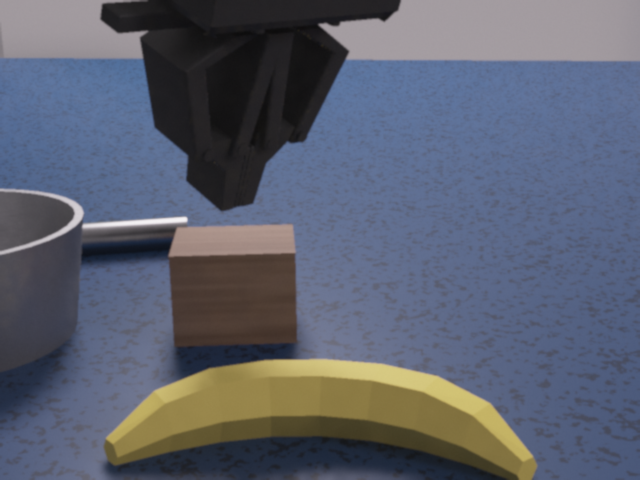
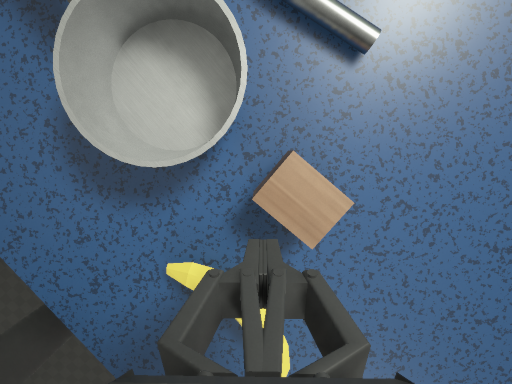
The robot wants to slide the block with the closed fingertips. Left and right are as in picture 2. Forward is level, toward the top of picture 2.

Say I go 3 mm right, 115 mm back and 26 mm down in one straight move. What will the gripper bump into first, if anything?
Nothing
